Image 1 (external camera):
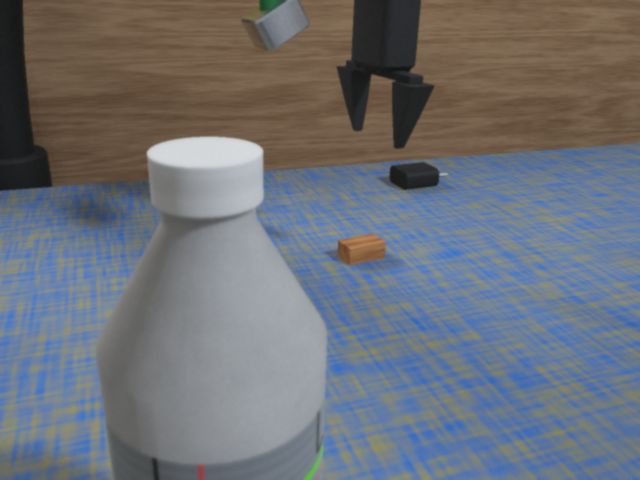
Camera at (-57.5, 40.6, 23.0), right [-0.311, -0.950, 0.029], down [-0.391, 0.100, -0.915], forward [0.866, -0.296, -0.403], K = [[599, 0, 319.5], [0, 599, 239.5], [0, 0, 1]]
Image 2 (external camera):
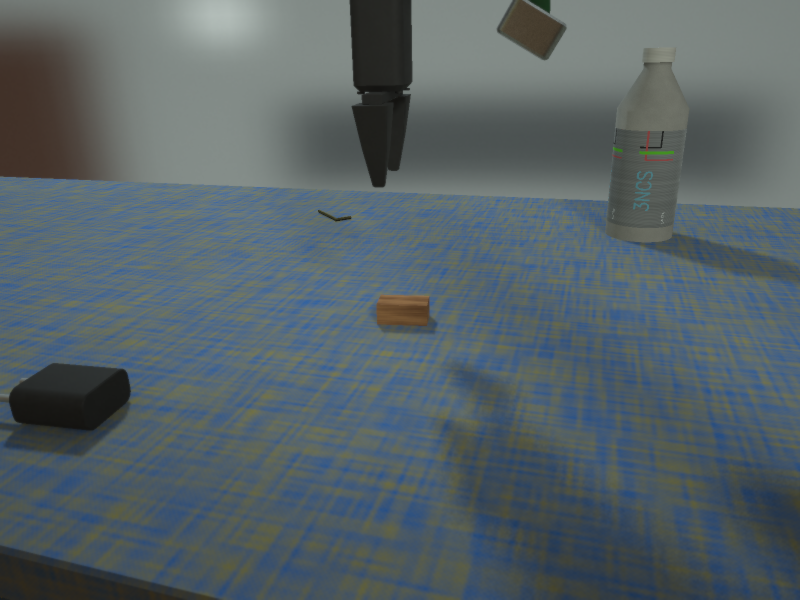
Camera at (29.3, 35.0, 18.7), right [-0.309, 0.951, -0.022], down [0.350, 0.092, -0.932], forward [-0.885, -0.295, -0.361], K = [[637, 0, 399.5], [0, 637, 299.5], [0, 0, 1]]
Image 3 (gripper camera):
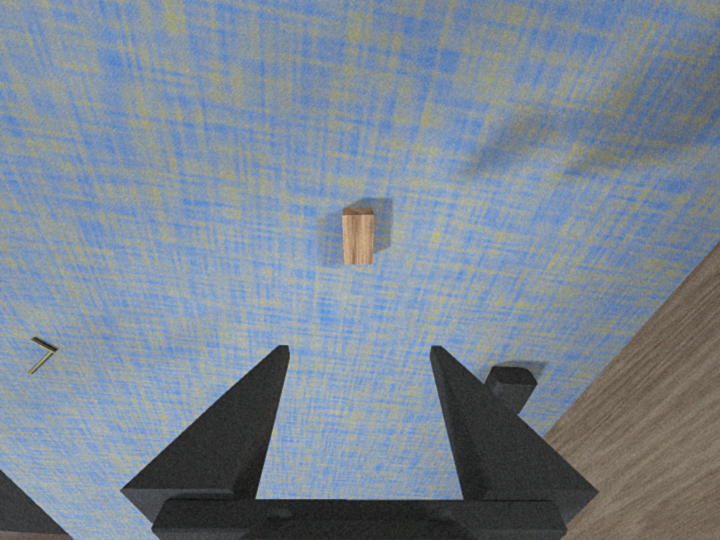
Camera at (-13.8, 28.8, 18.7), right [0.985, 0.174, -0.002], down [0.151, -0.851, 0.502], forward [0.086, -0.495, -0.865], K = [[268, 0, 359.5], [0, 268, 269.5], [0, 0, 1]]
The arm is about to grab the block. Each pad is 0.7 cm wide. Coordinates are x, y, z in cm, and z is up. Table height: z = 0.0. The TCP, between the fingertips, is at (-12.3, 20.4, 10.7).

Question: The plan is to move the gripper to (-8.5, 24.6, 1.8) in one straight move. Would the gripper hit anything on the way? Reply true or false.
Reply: false

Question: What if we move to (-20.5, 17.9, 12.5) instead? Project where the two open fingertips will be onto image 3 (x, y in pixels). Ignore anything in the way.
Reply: (56, 406) and (212, 406)

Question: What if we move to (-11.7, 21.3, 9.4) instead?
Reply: (310, 315) and (443, 315)

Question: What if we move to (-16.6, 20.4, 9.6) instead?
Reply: (195, 319) and (330, 319)

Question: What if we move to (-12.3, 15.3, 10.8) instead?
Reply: (284, 423) and (400, 423)
